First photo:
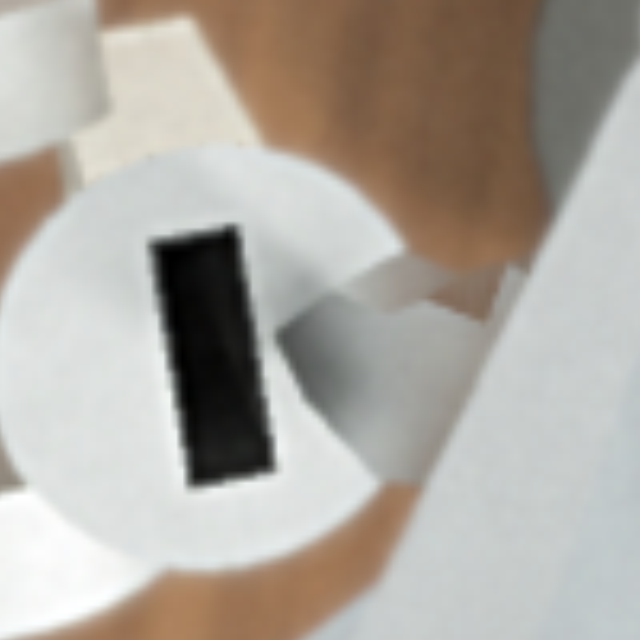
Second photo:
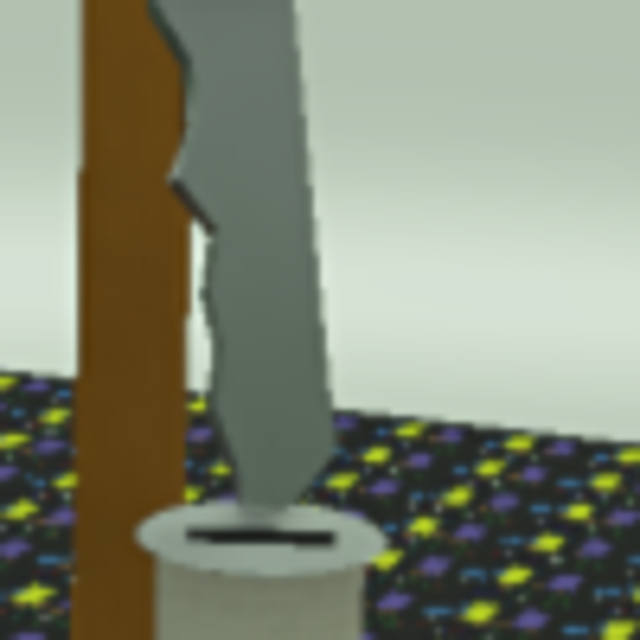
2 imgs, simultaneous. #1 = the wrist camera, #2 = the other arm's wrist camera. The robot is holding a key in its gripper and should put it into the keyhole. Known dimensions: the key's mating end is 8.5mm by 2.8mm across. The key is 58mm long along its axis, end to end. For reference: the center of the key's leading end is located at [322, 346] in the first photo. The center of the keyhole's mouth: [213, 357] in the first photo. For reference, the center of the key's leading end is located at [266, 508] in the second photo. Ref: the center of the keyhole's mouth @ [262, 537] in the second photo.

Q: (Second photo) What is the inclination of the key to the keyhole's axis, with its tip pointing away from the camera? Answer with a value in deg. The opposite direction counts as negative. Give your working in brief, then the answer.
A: If it were straight, the key would be seen about 74° from end-on
It's seen about 93° from end-on
Its back end leans 93 - 74 = 19° away from the camera, so its tip points towards the camera
=> -19
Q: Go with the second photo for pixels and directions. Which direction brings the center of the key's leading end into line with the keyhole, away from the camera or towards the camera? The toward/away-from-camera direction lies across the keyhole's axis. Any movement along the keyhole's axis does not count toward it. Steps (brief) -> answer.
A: The second photo: tip at [266, 508], keyhole at [262, 537]
The first photo: tip at [322, 346], keyhole at [213, 357]
Let g be the gap along the axis, d the offset away from the second photo's camera, and s the offset to the right in the second photo
s ≈ 0.2 mm
In the second photo it looks 1.7 mm out along the axis: 0.96 g + 0.29 d = 1.7
In the first photo it looks 3.4 mm across the axis (right is positive): 0.98 d - 0.21 s = 3.4
Solving: g = 0.7 mm, d = 3.5 mm
=> towards
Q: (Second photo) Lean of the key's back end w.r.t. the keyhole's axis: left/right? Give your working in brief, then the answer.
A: Tip at [266, 508]
20 mm back along its center line: [235, 172]
If it were straight, that would be at [279, 171]
The difference has a component of 44.6 px left
At about 17.24 px/mm, that's 44.6 / 17.24 = 2.6 mm
Its back end leans asin(2.6 / 20) = 7° that way, so its tip points right
=> left
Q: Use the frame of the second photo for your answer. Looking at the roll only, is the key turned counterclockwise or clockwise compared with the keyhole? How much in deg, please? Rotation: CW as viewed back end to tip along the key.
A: counterclockwise, 15°
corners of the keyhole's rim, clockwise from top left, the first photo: [146, 239], [239, 222], [279, 473], [187, 491]
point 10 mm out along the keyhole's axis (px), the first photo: [241, 427]
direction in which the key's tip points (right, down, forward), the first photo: [-0.58, 0.09, 0.81]
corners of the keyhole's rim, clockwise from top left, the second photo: [187, 527], [336, 532], [337, 548], [186, 542]
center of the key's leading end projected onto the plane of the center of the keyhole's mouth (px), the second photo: [266, 520]
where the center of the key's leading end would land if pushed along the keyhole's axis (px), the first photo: [320, 342]
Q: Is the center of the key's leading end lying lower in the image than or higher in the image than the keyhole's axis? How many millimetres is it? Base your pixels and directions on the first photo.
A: higher, 0.3 mm
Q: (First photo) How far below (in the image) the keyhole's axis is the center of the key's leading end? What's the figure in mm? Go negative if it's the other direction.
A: -0.3
